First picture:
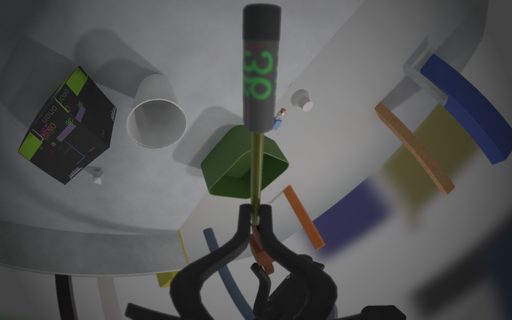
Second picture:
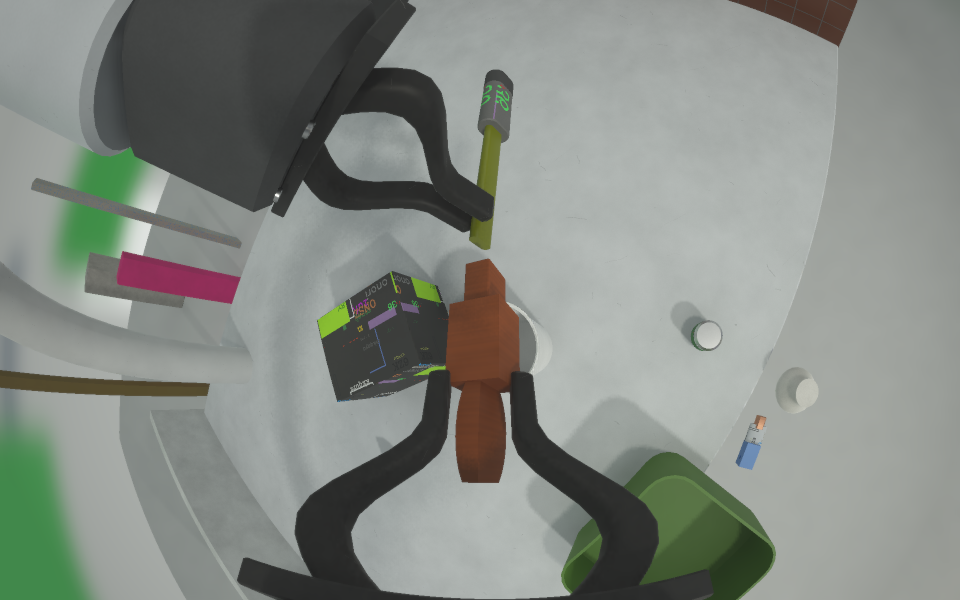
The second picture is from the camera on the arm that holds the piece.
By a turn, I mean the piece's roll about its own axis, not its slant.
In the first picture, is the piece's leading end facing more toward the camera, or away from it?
toward

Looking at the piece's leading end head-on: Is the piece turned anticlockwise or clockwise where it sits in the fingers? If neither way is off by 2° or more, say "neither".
clockwise

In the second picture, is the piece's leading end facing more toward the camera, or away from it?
away

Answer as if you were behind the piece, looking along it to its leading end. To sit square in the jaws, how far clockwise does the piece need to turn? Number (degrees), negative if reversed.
25.4
